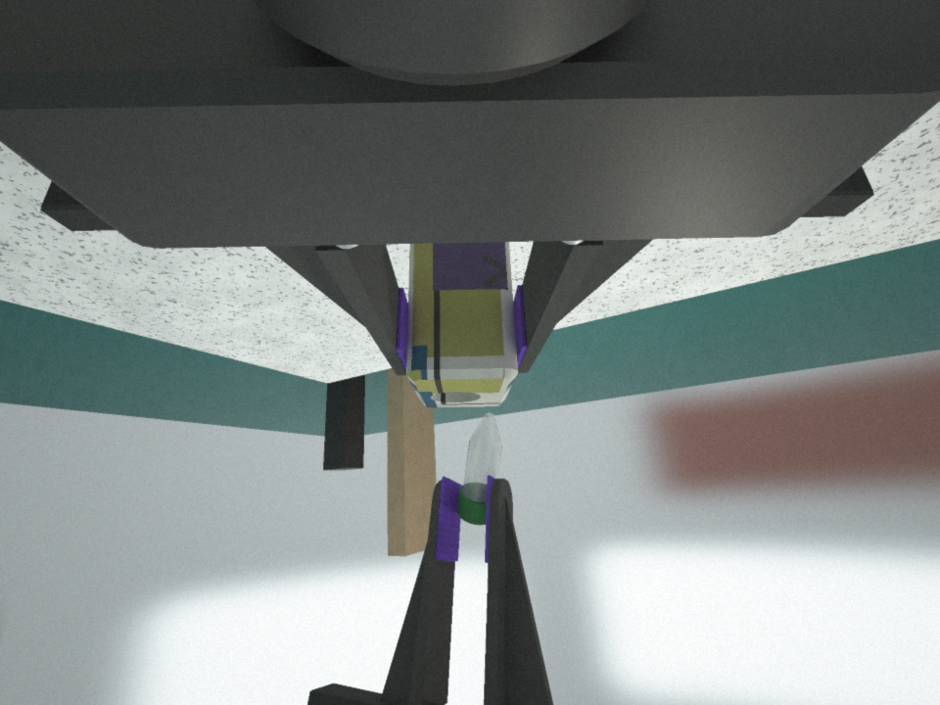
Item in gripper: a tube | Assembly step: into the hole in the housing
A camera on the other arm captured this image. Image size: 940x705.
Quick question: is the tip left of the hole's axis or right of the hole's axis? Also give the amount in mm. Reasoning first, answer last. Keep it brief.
Tip at (489,414), hole at (455,397)
Gap along the axis ≈ 1.1 mm
Pushed straight in, it lands at (489,411)
Its miss has a component of 33.2 px right
Scale that way ≈ 2.49 px/mm
Offset = 33.2 / 2.49 = 13.3 mm
=> Right, 13.3 mm
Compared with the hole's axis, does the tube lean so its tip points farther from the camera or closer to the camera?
Closer
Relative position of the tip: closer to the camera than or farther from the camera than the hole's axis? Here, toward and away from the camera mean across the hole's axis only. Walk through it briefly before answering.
Tip at (489,414), hole at (455,397)
Gap along the axis ≈ 1.1 mm
Pushed straight in, it lands at (489,411)
Its miss has a component of 15.1 px farther from the camera
Scale that way ≈ 0.48 px/mm
Offset = 15.1 / 0.48 = 31.5 mm
=> Farther
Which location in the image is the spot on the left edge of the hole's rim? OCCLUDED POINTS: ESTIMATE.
(431,398)
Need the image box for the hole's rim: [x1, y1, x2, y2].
[430, 391, 480, 402]
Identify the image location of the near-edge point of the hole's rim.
(454,391)
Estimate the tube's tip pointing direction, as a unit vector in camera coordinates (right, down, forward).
[0.12, -0.97, -0.22]
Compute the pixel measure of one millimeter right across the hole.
2.7
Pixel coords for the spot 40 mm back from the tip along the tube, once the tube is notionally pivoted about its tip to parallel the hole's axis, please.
(494,512)
